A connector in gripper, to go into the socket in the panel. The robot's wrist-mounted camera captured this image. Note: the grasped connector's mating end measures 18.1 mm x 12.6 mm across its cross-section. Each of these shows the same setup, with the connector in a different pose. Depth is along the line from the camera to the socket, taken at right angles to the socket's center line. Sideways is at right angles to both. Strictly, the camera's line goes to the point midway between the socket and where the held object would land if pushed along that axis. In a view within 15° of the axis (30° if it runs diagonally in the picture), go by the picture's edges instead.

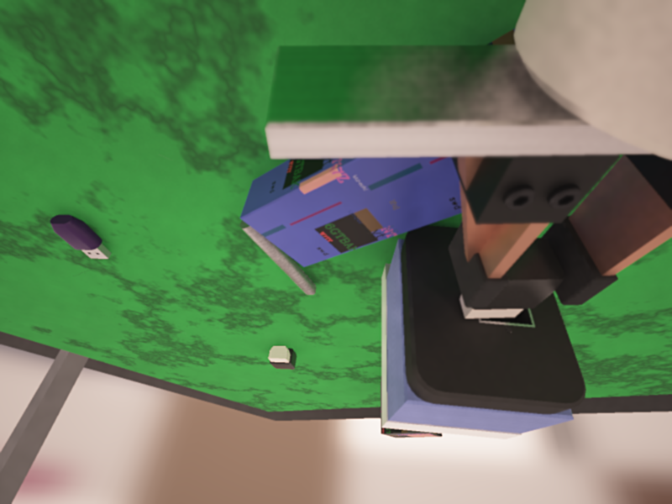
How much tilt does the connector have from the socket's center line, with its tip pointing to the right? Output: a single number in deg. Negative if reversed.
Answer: 0

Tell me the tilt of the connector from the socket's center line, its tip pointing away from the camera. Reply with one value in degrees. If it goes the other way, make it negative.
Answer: 1
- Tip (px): [484, 302]

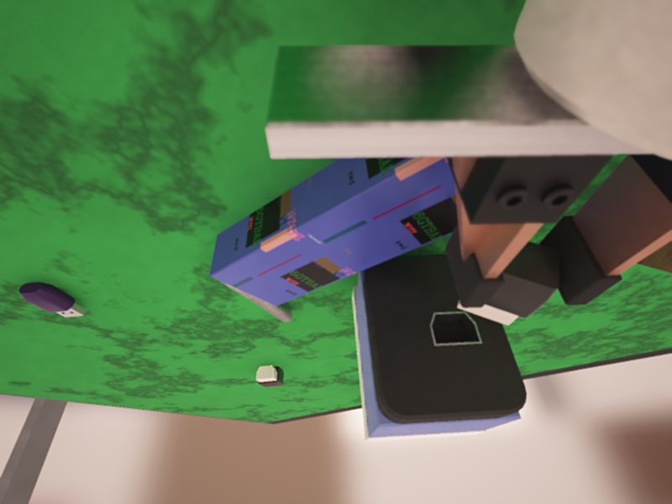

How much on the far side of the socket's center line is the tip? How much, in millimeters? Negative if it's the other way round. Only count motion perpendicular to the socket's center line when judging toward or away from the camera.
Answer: 4.2

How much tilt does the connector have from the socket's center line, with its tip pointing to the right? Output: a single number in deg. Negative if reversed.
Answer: 0

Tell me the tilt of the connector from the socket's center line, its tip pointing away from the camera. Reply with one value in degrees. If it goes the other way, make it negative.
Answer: 0
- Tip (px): [484, 302]
